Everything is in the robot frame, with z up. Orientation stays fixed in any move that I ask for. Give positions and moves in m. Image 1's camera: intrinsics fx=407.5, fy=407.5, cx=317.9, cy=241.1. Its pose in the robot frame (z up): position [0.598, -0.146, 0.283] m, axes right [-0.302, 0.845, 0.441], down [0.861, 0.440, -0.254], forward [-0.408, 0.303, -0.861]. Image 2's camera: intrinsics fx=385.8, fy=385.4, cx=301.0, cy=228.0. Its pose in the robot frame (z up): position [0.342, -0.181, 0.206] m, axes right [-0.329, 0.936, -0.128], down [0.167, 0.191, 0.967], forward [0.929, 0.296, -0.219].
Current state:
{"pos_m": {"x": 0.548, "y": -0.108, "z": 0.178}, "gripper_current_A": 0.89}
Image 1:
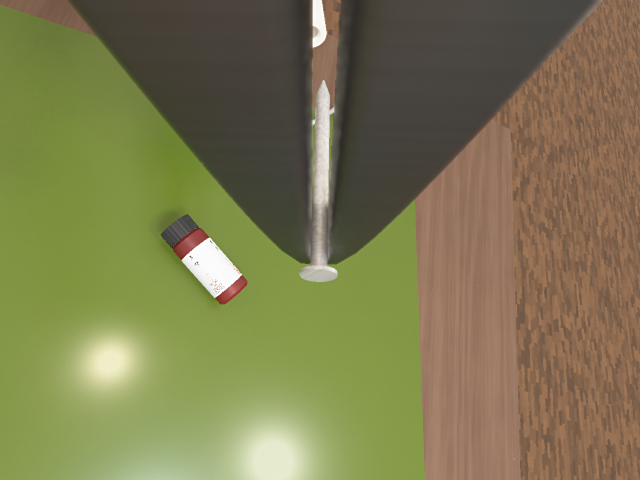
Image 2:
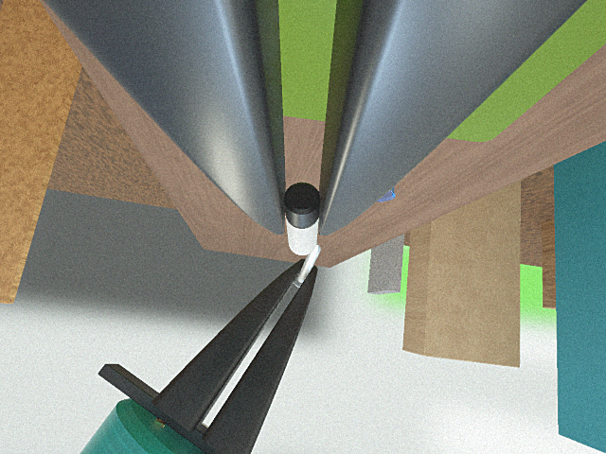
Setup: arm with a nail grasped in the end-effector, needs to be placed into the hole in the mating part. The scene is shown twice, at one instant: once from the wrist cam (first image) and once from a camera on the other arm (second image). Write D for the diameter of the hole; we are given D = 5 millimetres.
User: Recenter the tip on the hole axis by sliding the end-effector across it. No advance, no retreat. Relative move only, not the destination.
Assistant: {"x": 0.001, "y": -0.006, "z": 0.005}
